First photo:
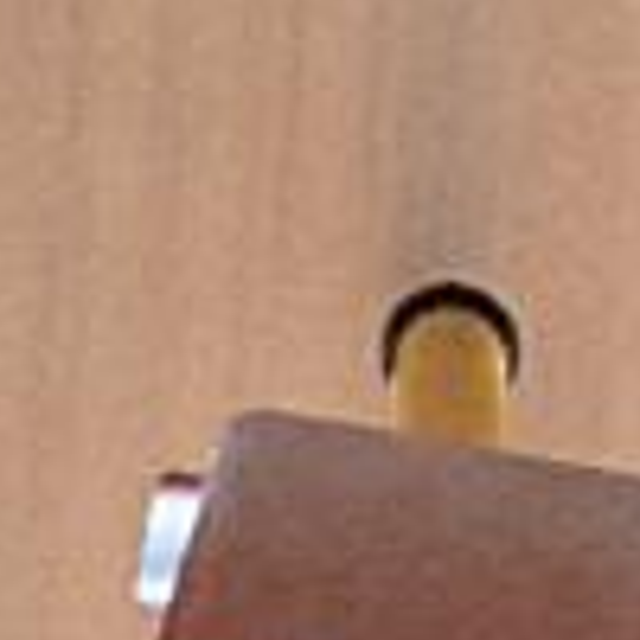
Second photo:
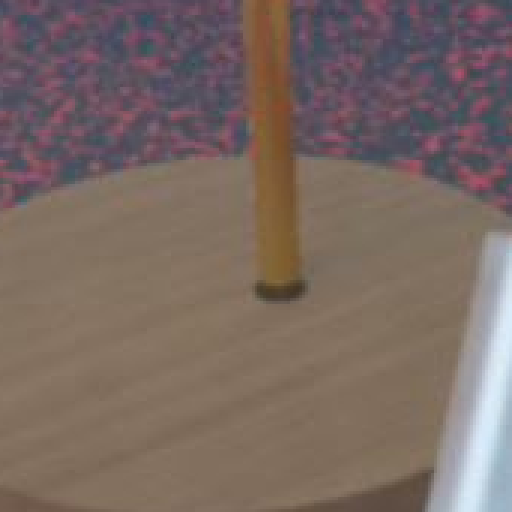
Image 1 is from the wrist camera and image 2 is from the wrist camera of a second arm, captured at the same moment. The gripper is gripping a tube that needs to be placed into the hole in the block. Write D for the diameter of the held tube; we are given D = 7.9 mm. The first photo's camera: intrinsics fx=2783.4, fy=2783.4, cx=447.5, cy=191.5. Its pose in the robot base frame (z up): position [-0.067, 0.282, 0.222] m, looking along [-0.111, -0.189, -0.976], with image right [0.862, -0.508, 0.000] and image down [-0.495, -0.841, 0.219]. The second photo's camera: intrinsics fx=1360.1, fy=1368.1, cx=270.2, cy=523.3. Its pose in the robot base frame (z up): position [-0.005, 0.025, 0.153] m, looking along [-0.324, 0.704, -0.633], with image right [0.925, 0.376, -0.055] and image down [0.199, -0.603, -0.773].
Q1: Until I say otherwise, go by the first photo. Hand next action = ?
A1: It's lined up and straight, so push it straight in.
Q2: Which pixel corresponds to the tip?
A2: (450, 361)
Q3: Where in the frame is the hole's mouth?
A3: (450, 351)
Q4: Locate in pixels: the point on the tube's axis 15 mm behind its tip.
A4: (450, 423)
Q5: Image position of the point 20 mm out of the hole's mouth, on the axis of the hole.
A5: (450, 433)
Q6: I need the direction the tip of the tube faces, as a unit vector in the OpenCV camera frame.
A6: [0.00, -0.22, 0.98]
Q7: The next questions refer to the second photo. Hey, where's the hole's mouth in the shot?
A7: (280, 288)
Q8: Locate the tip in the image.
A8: (280, 275)
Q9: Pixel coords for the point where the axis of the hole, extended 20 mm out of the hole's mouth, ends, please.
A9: (275, 190)
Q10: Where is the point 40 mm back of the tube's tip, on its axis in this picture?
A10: (268, 64)
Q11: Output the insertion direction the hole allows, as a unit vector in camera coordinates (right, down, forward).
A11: [0.05, 0.77, 0.63]
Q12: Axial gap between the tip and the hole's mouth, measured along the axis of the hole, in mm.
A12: 2.9 mm
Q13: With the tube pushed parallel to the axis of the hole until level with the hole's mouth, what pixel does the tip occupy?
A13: (280, 288)
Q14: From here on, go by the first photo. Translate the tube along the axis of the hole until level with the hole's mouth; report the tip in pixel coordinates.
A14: (450, 351)
